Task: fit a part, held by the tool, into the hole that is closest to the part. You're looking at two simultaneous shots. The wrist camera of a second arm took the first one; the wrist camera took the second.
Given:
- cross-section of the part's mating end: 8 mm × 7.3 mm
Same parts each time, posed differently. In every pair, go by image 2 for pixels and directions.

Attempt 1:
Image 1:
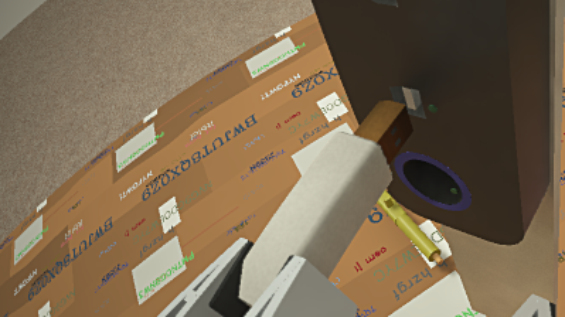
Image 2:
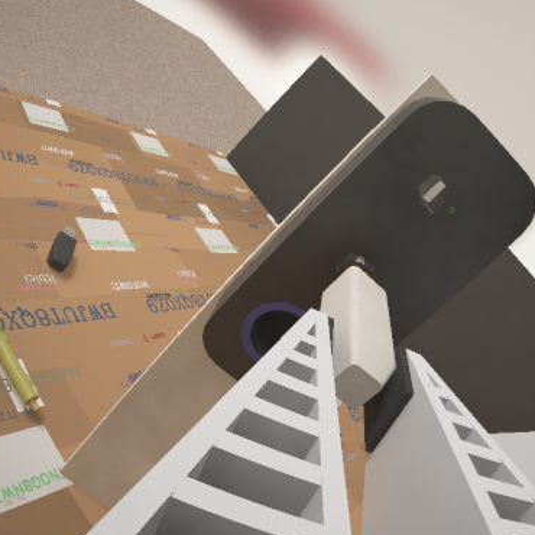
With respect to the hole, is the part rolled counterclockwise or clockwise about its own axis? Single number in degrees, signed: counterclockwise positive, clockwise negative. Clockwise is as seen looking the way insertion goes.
0
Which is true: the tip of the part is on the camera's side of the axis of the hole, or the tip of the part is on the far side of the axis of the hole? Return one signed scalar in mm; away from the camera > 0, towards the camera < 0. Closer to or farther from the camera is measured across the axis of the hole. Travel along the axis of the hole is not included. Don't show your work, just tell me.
0
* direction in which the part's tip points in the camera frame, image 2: [0.00, -0.35, 0.94]

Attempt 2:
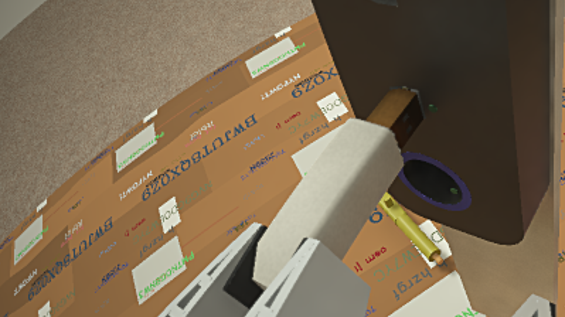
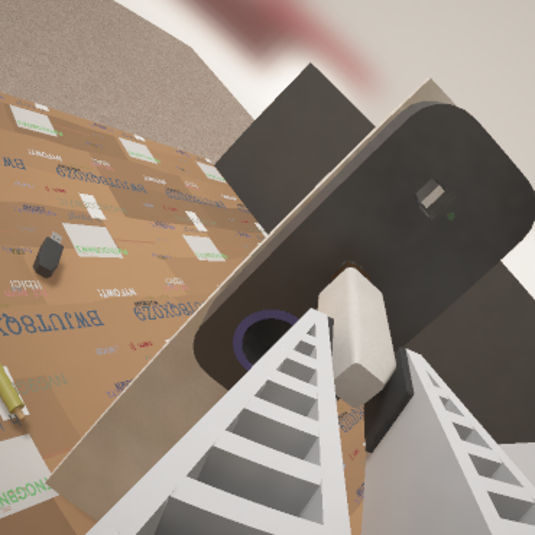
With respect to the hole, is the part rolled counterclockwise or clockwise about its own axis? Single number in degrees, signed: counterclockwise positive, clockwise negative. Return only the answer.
0
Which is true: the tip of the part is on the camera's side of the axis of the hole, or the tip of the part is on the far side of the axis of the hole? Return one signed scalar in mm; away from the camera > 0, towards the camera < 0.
0
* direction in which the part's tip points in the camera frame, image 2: [-0.03, -0.33, 0.94]

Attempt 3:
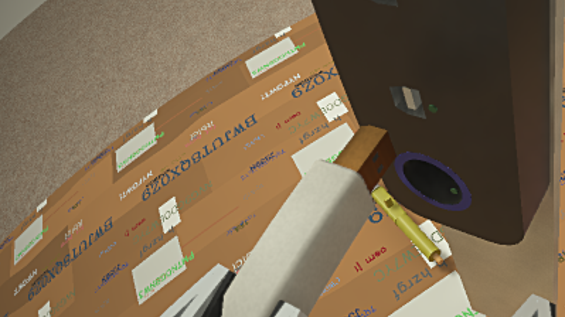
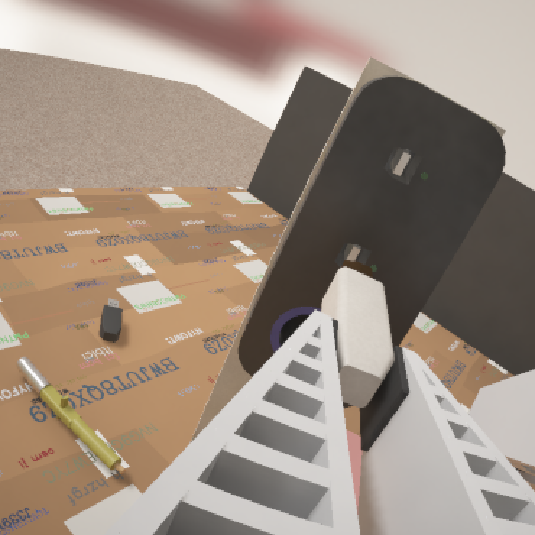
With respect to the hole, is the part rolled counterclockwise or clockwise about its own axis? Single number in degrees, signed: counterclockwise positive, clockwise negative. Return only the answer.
0
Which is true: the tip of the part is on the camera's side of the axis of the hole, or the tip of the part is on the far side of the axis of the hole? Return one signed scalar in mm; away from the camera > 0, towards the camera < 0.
0
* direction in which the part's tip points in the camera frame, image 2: [-0.01, -0.35, 0.94]
